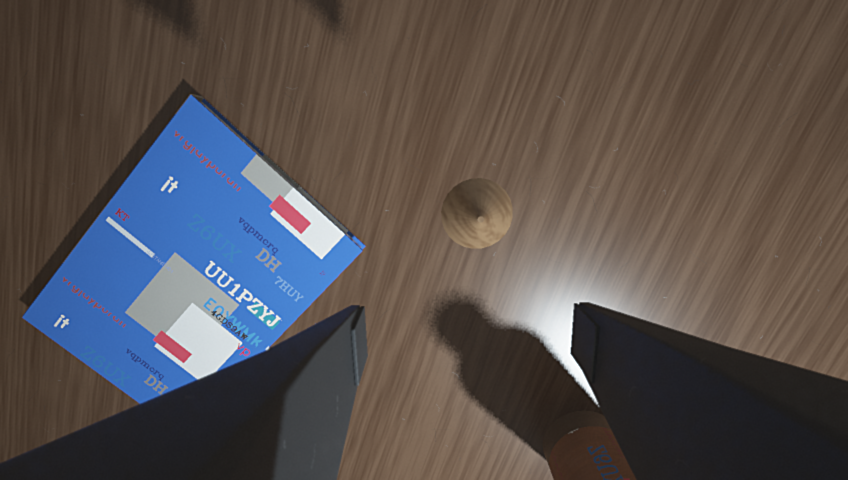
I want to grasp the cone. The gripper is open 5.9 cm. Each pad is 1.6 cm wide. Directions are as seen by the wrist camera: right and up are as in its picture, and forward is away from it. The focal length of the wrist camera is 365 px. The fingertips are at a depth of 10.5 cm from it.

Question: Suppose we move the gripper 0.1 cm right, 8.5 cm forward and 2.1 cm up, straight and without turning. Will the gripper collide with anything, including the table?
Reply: No
